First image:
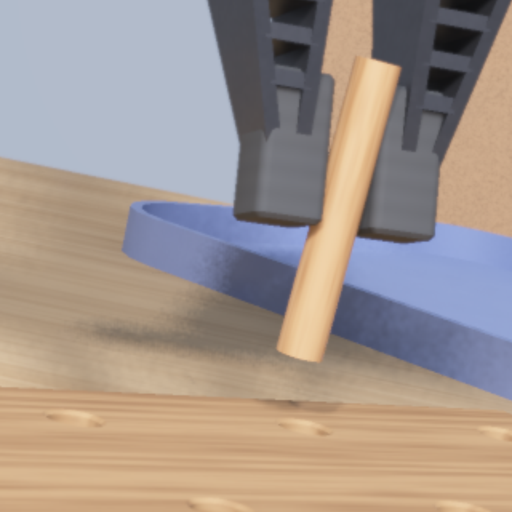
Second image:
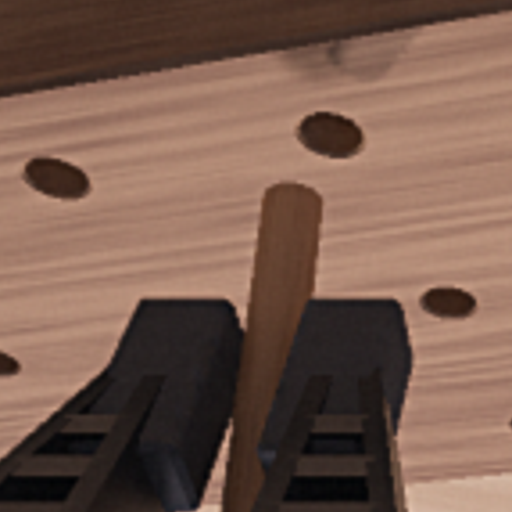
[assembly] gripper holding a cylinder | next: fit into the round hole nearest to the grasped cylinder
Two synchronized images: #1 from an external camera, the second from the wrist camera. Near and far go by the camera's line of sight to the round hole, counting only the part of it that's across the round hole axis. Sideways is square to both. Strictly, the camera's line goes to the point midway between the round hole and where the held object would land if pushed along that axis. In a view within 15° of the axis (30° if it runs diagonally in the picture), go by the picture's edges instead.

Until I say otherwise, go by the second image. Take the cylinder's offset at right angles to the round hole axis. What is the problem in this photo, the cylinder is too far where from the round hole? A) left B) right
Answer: A

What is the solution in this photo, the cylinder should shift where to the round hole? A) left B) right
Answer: B

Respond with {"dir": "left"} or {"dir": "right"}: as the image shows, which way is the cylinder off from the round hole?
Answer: {"dir": "left"}

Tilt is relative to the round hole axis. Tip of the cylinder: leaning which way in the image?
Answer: Left

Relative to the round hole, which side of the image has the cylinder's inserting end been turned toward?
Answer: Left

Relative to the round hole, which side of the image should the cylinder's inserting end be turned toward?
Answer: Right

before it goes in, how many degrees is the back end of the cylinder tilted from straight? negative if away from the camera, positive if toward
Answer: +2°

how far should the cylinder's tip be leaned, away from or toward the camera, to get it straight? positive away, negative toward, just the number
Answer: -2°
